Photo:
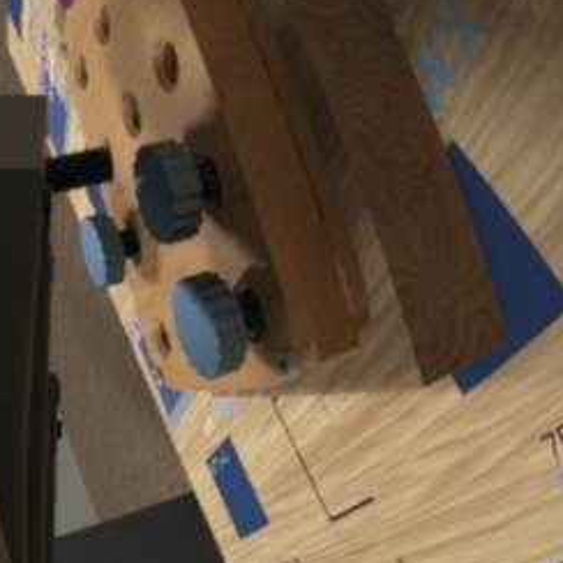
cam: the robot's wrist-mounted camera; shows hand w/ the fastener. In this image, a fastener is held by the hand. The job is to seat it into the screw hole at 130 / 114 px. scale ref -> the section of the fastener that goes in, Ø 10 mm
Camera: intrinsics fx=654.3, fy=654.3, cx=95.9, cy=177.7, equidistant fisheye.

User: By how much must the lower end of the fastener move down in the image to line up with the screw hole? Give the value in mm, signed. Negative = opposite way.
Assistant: -12.2
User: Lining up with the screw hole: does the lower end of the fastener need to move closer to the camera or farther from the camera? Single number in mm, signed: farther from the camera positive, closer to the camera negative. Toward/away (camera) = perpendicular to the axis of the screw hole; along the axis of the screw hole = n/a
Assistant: 21.5
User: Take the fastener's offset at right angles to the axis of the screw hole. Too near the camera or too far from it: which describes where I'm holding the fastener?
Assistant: Too near the camera.
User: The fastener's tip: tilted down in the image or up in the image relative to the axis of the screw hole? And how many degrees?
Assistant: 0°
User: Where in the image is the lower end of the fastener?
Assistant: (107, 164)
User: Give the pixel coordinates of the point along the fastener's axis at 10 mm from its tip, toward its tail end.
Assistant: (70, 172)
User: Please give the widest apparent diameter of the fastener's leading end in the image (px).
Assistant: 37
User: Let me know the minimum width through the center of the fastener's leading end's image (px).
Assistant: 12
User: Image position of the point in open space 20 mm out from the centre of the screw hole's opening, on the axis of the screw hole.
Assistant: (66, 126)
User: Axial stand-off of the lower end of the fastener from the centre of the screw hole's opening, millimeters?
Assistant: 17.0 mm
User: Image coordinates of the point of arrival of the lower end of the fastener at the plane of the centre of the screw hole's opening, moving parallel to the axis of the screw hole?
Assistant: (167, 152)
